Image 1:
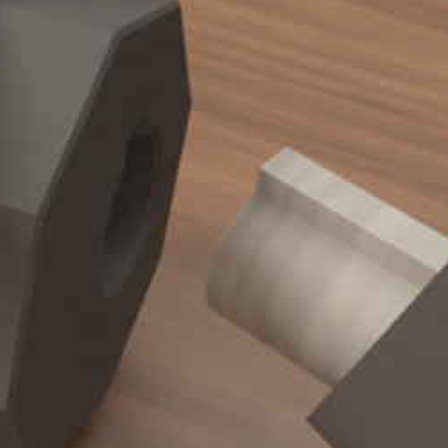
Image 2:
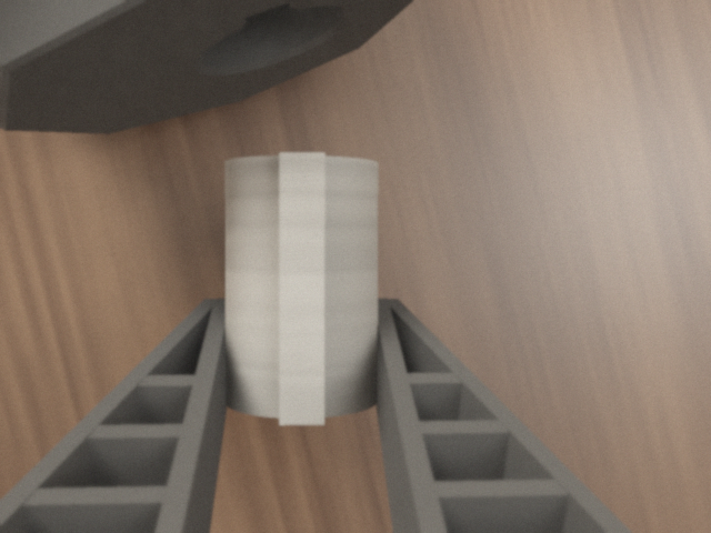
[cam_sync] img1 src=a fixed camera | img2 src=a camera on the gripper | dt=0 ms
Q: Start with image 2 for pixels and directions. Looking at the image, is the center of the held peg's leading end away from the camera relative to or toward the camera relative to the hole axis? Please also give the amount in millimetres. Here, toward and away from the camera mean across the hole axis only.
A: Toward, 3.8 mm

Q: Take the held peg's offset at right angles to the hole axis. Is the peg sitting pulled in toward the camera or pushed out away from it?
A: Pulled in toward the camera, 3.8 mm.

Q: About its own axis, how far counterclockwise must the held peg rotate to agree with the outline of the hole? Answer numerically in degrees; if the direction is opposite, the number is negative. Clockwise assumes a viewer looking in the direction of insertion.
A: 0

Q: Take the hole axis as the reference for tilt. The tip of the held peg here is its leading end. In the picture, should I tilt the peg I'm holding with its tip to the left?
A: Yes

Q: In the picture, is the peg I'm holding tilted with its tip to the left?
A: No

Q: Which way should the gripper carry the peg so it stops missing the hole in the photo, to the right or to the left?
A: It should carry it to the right.

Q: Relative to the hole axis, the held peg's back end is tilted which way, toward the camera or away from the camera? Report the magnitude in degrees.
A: Away, 1°
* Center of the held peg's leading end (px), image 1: (257, 240)
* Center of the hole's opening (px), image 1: (132, 214)
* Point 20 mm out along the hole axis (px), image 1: (265, 251)
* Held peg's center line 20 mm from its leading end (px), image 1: (378, 314)
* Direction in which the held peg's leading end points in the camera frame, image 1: [-0.73, -0.52, 0.44]
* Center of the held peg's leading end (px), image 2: (302, 163)
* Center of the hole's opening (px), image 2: (273, 42)
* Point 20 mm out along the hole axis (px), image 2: (317, 166)
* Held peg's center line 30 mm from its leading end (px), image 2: (302, 363)
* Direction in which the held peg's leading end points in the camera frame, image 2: [0.00, -1.00, -0.04]
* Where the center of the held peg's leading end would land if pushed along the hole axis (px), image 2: (258, 41)
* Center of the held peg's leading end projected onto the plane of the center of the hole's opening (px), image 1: (127, 204)

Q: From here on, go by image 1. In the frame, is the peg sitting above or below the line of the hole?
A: Above

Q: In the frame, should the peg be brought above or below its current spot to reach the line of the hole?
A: Below

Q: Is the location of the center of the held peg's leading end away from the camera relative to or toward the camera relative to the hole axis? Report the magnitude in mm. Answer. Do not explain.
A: Toward, 4.1 mm
